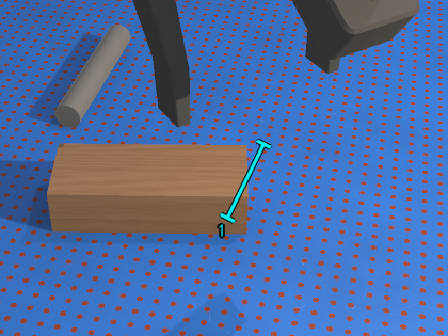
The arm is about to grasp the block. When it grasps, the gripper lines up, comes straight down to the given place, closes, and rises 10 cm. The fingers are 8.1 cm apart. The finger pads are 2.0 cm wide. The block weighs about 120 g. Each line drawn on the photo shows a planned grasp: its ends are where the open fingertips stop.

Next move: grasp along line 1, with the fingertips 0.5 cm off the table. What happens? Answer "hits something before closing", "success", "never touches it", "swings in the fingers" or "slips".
hits something before closing
